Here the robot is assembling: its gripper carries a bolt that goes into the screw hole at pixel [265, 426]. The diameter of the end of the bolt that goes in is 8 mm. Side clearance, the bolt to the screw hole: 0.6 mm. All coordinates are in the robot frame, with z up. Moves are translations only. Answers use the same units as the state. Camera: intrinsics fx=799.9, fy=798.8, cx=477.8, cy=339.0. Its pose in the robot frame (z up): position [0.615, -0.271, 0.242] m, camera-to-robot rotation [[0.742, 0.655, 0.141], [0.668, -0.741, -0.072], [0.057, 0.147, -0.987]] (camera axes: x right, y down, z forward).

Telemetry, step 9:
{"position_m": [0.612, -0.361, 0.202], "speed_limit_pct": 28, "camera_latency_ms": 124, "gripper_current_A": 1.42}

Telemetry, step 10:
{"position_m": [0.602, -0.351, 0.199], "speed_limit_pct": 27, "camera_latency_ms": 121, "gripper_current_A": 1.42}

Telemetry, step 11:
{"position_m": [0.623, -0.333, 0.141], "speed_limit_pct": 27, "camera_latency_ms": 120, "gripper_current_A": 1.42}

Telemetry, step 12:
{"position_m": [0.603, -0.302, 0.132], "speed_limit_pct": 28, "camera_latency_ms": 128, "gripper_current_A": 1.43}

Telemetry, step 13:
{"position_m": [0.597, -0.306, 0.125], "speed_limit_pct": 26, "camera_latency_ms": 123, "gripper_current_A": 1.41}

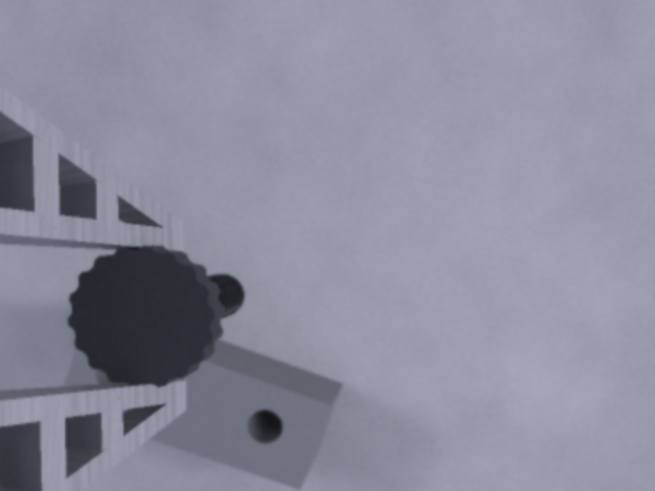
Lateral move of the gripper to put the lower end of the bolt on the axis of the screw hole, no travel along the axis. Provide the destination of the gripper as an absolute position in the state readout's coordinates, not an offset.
[0.620, -0.340, 0.125]
